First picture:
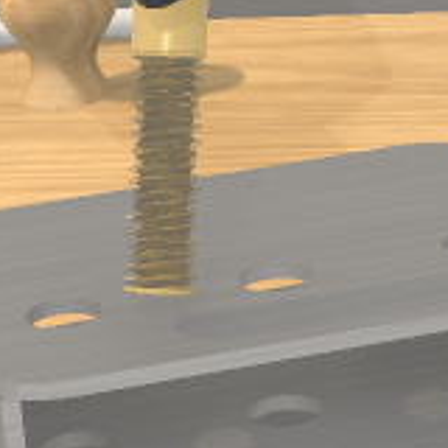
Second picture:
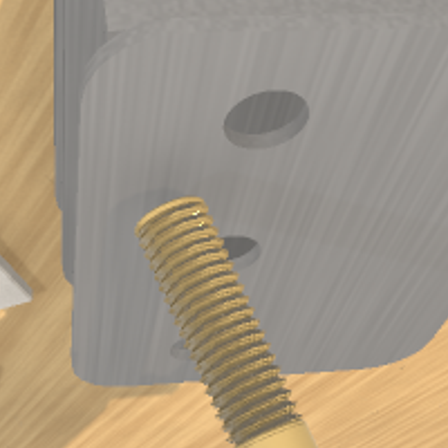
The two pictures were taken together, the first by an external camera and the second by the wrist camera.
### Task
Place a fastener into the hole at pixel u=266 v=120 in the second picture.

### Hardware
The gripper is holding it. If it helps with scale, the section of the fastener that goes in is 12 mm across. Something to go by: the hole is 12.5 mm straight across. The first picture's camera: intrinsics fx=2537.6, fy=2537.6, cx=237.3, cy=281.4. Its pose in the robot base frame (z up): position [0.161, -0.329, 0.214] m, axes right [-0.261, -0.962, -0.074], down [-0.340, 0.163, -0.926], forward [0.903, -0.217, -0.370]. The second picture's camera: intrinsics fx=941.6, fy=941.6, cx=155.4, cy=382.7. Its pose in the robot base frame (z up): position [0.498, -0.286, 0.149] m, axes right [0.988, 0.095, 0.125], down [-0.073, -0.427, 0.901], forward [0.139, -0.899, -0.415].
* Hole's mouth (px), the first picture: [63, 312]
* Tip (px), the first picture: [161, 293]
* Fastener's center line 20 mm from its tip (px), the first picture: [165, 165]
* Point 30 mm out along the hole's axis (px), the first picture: [44, 135]
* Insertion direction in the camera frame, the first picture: [0.07, 0.93, 0.37]
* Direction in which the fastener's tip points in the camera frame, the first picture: [-0.03, 1.00, 0.04]
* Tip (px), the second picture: [168, 215]
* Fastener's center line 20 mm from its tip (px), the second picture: [221, 332]
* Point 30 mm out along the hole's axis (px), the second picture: [306, 301]
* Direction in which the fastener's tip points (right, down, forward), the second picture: [-0.39, -0.90, 0.18]
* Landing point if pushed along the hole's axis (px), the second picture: [163, 182]
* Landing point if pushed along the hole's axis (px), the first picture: [164, 329]

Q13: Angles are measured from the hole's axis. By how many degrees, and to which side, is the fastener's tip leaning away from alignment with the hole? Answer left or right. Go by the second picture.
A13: 14 degrees, left

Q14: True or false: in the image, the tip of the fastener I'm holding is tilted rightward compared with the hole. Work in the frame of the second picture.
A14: False

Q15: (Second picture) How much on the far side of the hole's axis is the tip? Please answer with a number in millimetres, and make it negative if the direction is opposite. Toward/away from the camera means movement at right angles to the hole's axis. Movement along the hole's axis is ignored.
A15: 9

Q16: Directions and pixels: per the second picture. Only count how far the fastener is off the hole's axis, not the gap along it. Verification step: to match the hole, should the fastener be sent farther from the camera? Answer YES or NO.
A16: NO

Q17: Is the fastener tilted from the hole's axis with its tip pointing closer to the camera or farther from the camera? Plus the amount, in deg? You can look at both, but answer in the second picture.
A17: 15 degrees closer
